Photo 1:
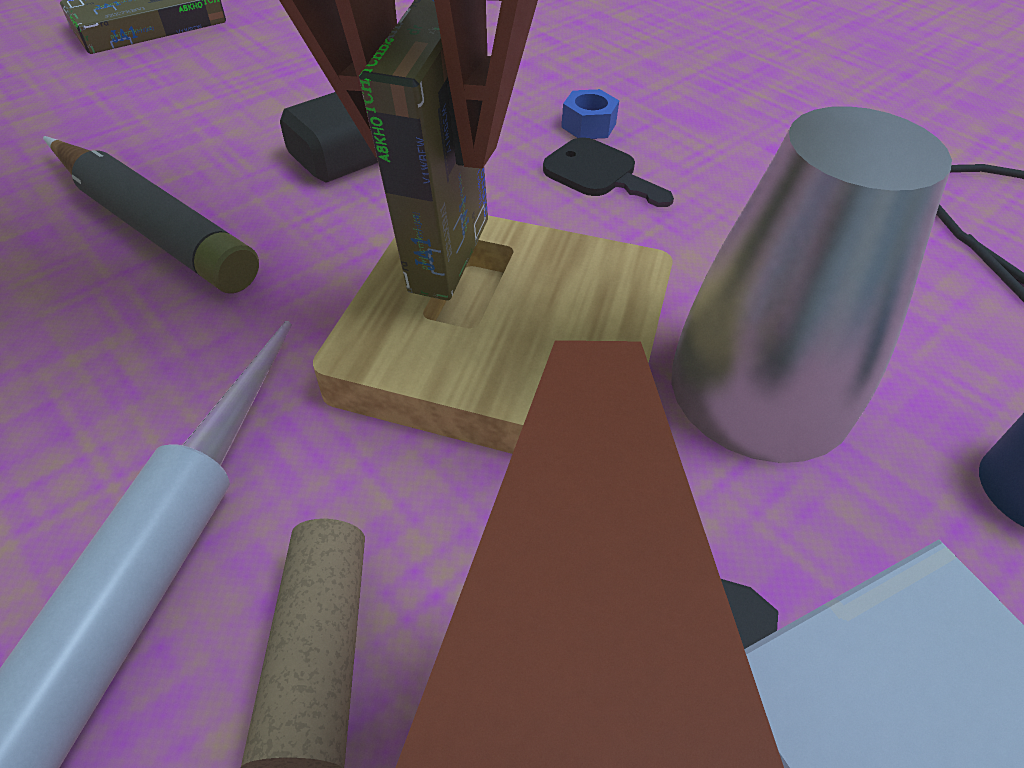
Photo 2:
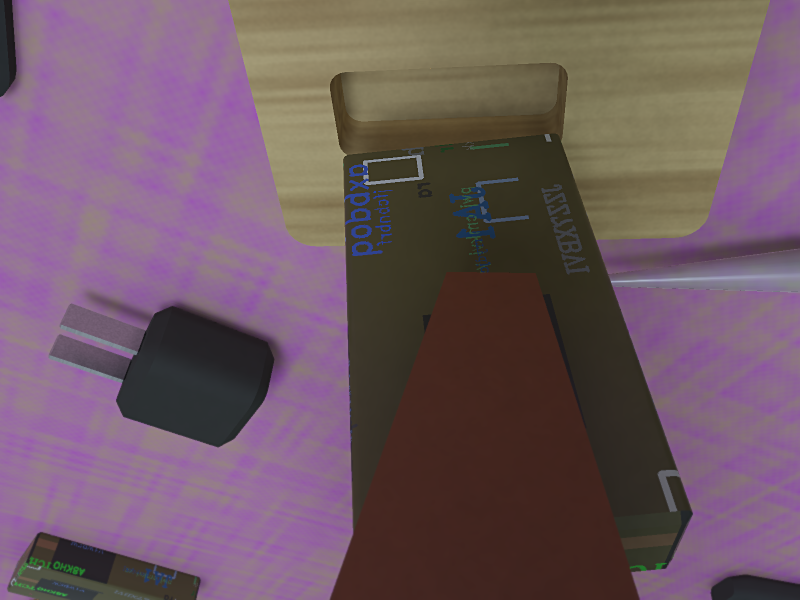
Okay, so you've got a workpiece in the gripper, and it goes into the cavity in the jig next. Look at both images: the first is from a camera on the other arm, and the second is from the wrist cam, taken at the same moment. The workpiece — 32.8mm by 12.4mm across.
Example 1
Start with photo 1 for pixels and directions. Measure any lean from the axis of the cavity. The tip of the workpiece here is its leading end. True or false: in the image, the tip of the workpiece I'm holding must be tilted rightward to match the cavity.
False
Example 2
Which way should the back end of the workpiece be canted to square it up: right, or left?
It should be canted right.
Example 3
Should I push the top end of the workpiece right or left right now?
Right
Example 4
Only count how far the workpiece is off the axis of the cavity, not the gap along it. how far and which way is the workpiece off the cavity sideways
5.4 mm left
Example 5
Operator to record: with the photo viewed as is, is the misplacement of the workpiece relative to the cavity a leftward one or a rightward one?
Leftward
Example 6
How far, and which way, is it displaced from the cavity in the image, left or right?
5.4 mm left
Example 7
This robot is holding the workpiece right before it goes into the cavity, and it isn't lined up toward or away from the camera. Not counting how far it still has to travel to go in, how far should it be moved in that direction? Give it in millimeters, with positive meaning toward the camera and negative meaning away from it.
+1.7 mm
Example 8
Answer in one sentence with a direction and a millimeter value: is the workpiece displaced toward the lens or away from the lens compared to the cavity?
It is displaced 1.7 mm away from the lens.
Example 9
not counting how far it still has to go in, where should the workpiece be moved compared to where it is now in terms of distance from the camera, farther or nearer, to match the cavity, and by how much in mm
nearer, 1.7 mm
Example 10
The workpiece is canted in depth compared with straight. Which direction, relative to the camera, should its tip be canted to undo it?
Toward the camera
